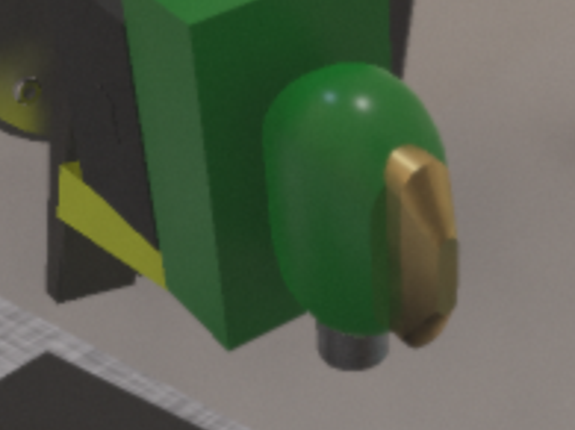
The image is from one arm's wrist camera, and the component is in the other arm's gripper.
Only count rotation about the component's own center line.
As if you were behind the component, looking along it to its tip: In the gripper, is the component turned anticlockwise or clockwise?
Clockwise

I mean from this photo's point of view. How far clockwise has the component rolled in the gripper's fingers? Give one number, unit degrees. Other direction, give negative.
-13

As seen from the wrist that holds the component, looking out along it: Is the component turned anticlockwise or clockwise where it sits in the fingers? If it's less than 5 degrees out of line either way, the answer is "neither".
Clockwise

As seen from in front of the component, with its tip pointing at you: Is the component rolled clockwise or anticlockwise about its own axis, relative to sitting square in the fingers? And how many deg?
13 degrees anticlockwise
